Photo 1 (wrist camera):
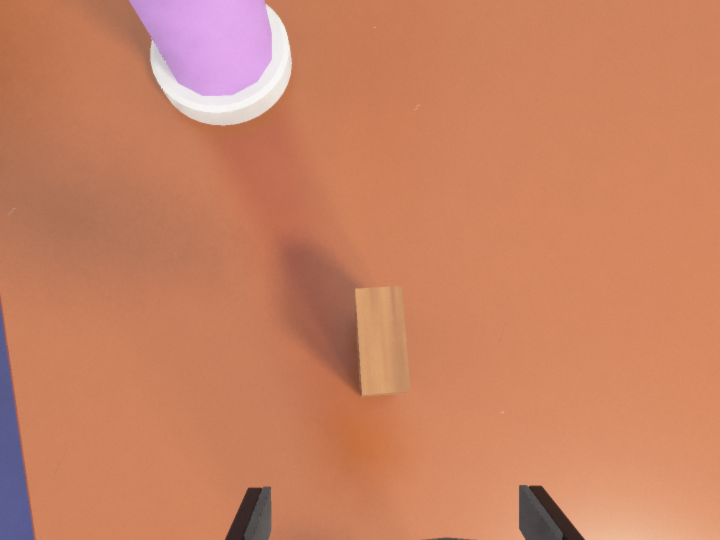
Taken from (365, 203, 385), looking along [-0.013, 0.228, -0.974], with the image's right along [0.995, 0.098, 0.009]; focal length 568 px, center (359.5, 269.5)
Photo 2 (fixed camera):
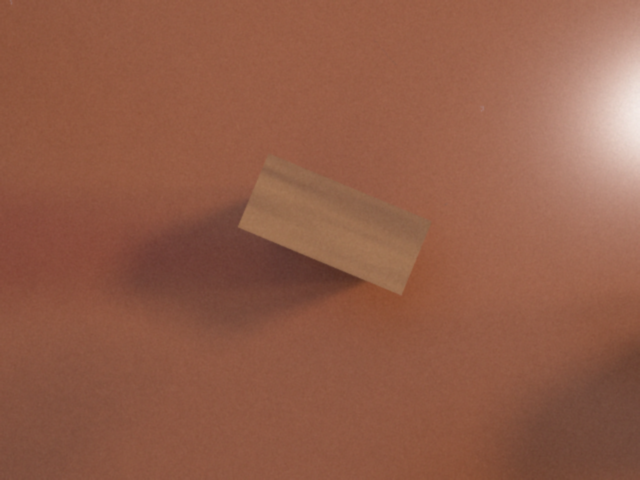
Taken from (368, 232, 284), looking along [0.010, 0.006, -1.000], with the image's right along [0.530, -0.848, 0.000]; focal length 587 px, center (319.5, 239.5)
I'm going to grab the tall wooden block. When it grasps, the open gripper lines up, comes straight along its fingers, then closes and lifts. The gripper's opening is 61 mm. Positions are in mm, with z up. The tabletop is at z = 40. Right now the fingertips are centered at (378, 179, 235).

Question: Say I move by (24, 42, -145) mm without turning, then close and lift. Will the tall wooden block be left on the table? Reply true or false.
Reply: true

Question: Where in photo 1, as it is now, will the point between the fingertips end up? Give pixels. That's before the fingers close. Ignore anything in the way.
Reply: (429, 374)

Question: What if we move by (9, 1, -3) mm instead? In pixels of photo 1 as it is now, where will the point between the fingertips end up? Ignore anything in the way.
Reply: (432, 503)

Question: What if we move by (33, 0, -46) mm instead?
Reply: (486, 492)

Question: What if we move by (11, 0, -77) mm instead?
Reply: (409, 473)

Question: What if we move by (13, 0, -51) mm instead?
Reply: (422, 483)

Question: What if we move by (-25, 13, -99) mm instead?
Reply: (322, 426)

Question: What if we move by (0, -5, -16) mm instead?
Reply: (389, 517)

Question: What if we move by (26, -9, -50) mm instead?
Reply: (460, 516)
